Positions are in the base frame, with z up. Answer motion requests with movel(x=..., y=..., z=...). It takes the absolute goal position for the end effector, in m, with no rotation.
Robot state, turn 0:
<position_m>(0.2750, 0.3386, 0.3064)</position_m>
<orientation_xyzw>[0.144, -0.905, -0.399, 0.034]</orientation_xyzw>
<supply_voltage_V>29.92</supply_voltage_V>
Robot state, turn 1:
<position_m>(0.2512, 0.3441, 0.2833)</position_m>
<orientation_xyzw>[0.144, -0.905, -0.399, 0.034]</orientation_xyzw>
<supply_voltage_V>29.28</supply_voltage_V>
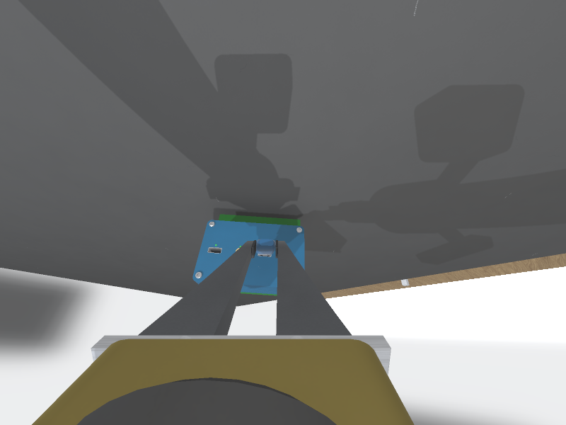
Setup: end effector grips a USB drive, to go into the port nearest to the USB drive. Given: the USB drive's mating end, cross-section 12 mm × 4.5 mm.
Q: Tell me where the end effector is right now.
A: (0.2512, 0.3441, 0.2833)
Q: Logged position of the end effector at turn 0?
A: (0.2750, 0.3386, 0.3064)
